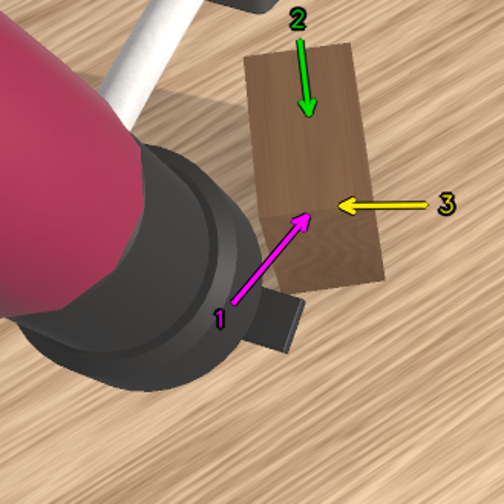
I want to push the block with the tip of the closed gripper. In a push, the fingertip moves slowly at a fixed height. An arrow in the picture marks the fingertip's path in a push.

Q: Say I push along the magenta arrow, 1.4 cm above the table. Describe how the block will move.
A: It slides, and turns counterclockwise by about 20° (seen from above).
